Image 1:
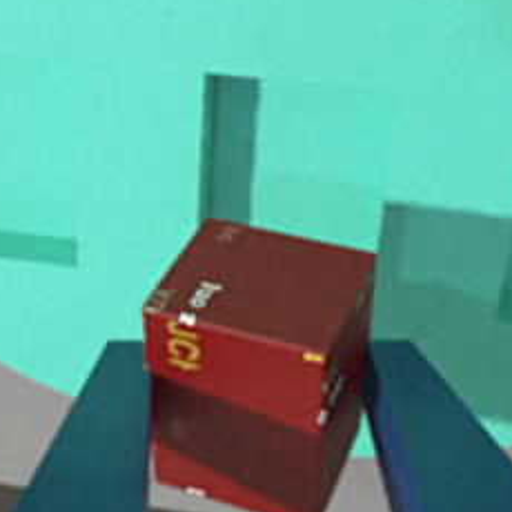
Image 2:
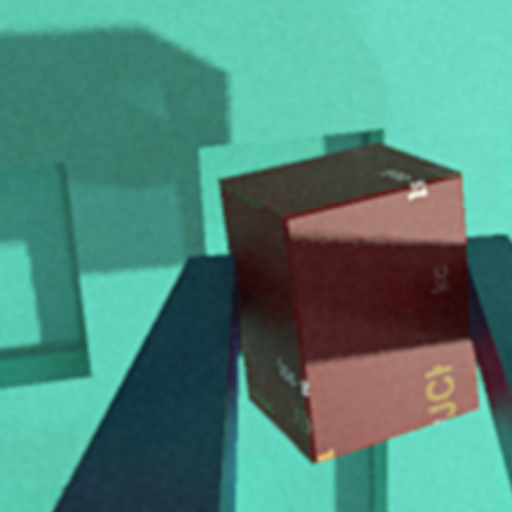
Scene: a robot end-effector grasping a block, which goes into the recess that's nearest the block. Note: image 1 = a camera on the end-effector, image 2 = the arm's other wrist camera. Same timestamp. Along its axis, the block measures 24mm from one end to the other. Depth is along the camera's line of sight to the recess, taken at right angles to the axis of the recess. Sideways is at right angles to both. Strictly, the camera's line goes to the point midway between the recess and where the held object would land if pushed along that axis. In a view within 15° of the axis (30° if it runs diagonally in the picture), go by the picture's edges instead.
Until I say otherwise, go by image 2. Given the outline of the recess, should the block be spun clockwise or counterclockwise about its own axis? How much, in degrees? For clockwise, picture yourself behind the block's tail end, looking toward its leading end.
2° clockwise

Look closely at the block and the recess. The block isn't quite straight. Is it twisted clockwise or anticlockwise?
anticlockwise

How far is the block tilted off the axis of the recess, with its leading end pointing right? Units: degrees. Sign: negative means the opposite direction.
-15

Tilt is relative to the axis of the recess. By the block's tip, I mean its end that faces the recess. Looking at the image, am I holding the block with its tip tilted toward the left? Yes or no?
Yes

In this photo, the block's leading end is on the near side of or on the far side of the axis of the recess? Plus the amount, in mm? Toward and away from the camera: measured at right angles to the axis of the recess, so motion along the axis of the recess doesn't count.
9.1 mm to the near side

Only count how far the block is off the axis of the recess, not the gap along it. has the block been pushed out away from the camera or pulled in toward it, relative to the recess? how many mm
pulled in toward the camera, 9.1 mm
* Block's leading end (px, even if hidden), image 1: (288, 323)
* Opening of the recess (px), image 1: (290, 193)
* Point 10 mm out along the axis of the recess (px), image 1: (284, 221)
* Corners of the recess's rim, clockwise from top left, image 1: (203, 72), (401, 91), (369, 304), (194, 282)
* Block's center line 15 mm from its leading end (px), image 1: (253, 385)
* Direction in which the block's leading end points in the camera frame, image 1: [0.41, -0.57, 0.71]
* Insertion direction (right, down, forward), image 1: [0.18, -0.52, 0.83]
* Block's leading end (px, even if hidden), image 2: (311, 270)
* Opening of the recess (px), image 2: (297, 247)
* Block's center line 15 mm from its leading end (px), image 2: (358, 300)
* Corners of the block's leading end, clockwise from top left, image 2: (220, 181), (374, 145), (394, 350), (249, 393)
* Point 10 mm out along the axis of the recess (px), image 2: (309, 271)
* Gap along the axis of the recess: 26.8 mm
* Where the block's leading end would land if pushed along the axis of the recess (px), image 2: (278, 204)
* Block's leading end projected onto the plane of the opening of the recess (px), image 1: (303, 239)
